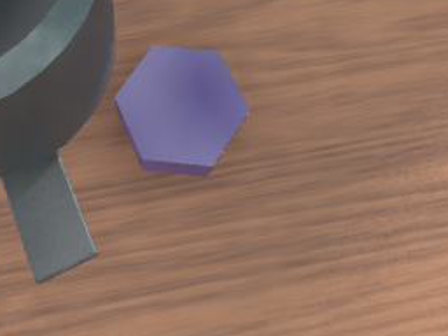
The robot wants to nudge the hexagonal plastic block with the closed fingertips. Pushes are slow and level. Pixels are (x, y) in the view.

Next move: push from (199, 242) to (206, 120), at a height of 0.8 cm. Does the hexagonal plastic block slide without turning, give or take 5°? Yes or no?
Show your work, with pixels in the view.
In the view, it goes mostly up.
The center of mass is at (180, 110).
The push's line passes right of the center of mass.
Pushing up, right of the center of mass, turns it counterclockwise.
Answer: No
